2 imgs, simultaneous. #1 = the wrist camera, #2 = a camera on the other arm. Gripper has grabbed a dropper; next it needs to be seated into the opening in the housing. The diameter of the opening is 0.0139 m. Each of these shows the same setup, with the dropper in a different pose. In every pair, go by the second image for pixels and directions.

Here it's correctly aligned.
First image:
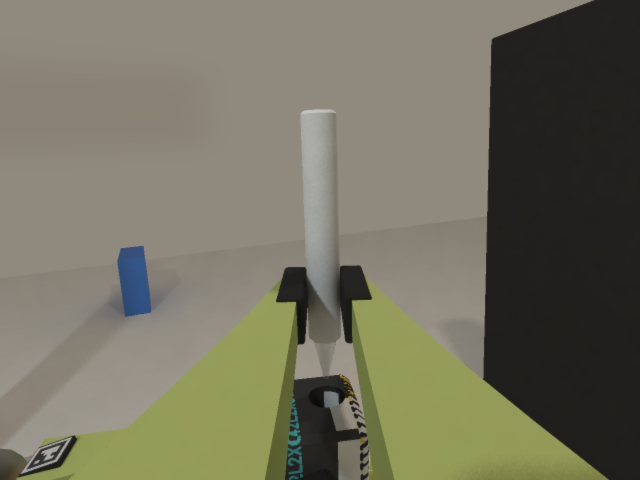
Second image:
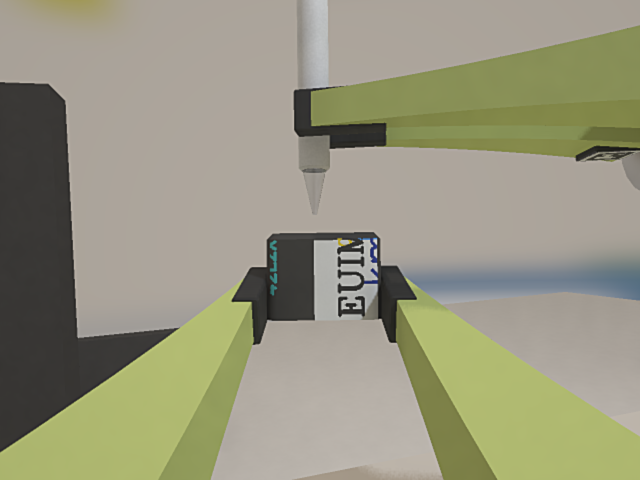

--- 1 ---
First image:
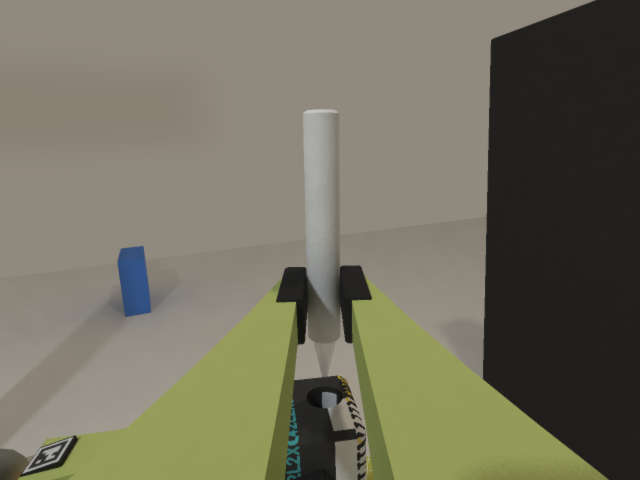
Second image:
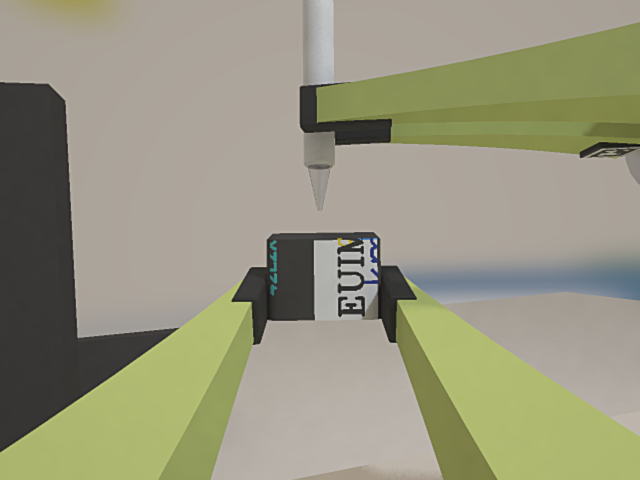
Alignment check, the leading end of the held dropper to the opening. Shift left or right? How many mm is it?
left, 1.8 mm
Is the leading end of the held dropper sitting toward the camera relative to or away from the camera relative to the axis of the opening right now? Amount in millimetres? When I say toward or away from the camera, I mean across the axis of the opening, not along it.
0.0 mm
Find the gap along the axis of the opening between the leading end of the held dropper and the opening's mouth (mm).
9.1 mm

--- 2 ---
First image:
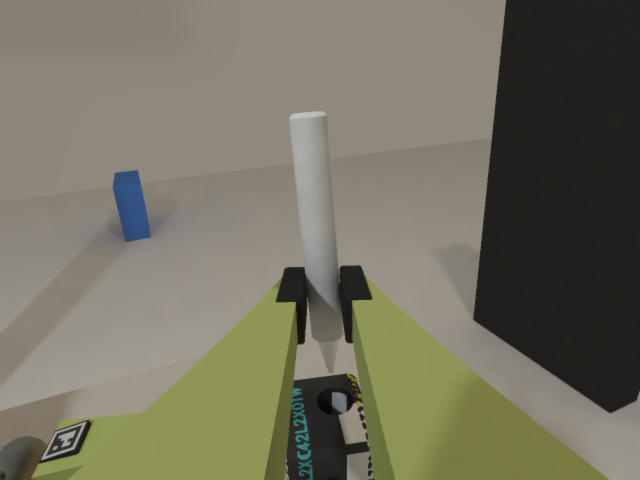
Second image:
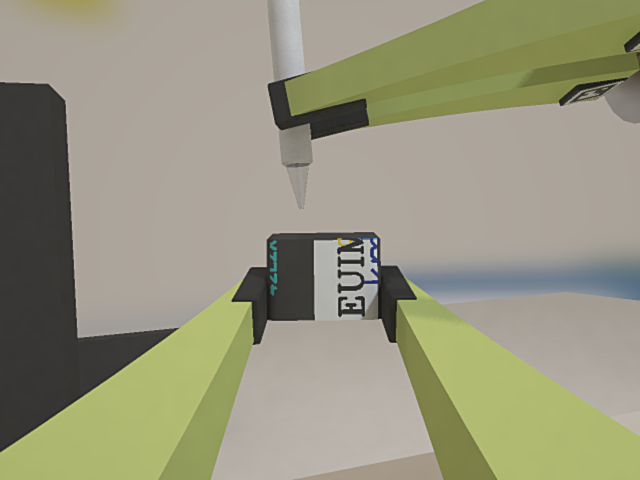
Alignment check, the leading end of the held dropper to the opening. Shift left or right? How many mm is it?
right, 4.9 mm
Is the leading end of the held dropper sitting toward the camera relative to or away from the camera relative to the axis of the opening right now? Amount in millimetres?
toward, 0.3 mm
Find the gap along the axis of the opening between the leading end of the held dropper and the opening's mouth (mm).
9.6 mm

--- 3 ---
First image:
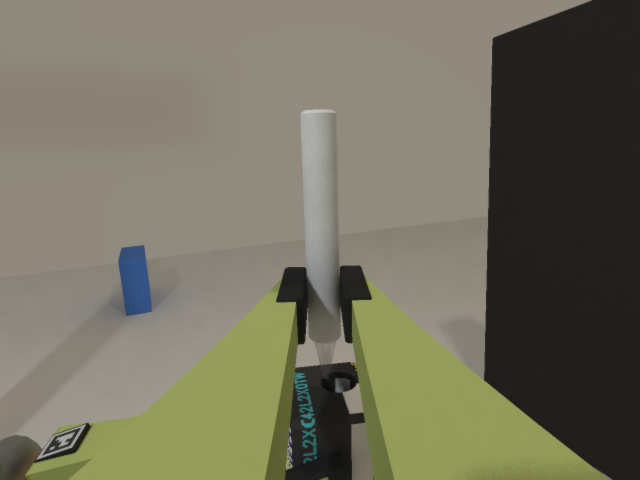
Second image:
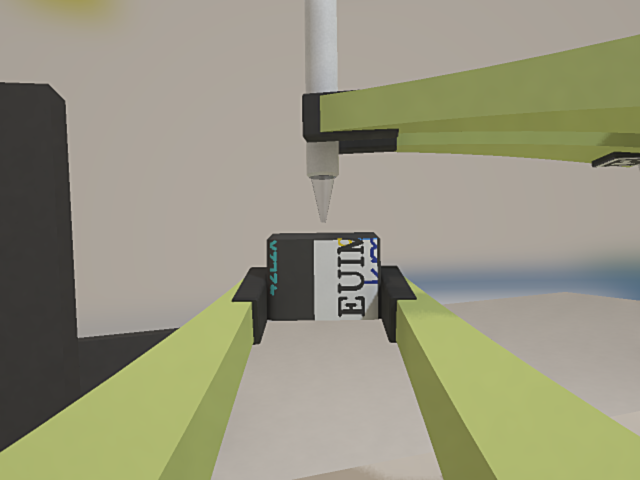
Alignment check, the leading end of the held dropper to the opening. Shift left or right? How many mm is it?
left, 3.0 mm
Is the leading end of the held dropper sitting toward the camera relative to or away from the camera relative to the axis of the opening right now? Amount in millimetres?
toward, 5.2 mm
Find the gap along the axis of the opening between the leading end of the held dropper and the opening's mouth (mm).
4.2 mm

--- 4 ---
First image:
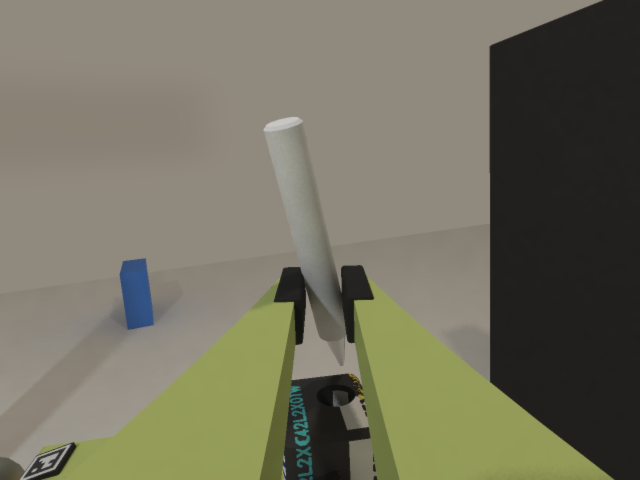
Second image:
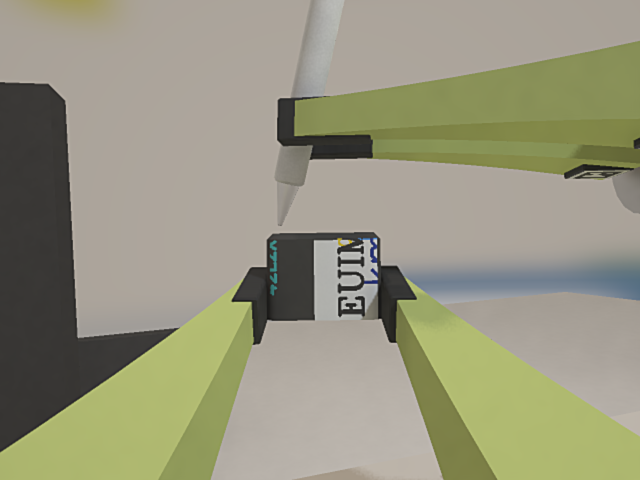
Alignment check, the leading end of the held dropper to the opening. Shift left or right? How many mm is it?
right, 13.2 mm
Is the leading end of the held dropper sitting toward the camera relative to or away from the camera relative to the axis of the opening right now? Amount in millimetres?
away, 5.9 mm
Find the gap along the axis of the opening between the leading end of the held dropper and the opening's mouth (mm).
4.1 mm
